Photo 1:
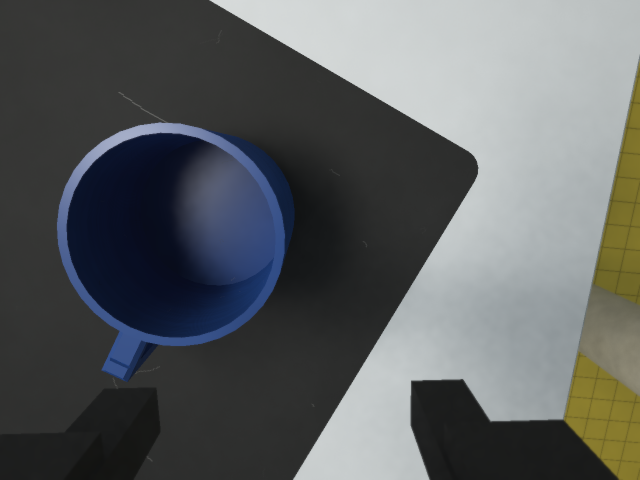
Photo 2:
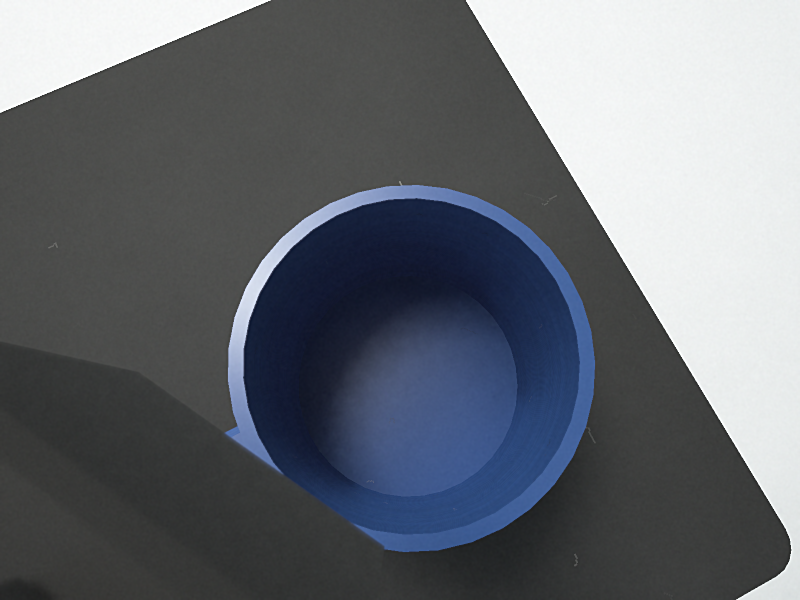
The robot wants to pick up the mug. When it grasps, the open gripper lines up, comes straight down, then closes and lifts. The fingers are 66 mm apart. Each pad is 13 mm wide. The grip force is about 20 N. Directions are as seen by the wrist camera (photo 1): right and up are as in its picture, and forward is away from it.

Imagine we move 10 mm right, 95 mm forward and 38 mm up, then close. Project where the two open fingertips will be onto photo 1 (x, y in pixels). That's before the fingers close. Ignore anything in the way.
(251, 253) and (391, 250)

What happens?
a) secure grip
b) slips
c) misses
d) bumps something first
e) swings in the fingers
a

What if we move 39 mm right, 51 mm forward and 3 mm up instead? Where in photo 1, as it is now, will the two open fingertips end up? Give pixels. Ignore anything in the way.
(310, 349) and (486, 345)

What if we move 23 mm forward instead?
(185, 381) and (395, 375)
